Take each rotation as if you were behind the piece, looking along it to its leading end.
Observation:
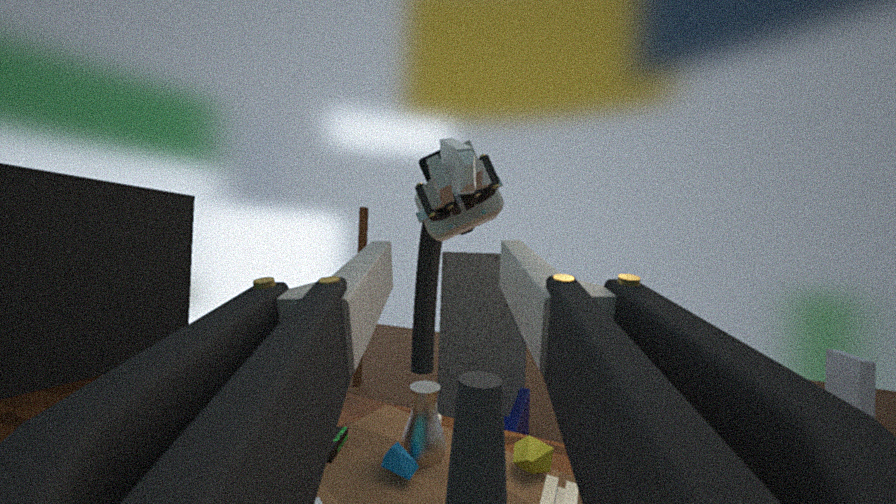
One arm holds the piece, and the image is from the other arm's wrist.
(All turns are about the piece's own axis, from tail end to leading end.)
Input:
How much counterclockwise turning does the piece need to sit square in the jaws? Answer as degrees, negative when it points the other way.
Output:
-18
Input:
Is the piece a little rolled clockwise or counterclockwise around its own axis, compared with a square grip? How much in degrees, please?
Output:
counterclockwise, 18 degrees
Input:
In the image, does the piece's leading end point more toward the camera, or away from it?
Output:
toward
